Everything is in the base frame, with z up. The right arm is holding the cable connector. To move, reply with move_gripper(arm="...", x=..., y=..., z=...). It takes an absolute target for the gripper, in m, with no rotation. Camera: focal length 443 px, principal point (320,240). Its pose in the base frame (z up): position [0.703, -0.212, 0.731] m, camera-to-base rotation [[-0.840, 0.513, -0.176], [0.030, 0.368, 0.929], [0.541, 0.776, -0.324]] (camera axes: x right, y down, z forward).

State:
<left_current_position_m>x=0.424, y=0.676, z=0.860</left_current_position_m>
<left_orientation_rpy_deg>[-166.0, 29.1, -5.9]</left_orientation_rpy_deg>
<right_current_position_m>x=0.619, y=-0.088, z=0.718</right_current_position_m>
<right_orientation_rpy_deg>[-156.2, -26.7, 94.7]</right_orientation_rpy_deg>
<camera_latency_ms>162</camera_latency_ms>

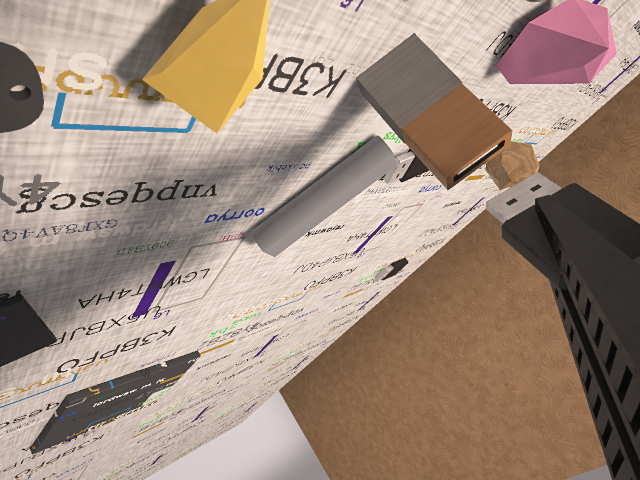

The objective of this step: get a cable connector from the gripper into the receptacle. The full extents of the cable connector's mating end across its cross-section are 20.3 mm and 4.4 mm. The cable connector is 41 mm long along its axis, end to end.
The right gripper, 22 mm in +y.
move_gripper(arm="right", x=0.619, y=-0.066, z=0.718)

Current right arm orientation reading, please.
[-156.2, -26.7, 94.7]
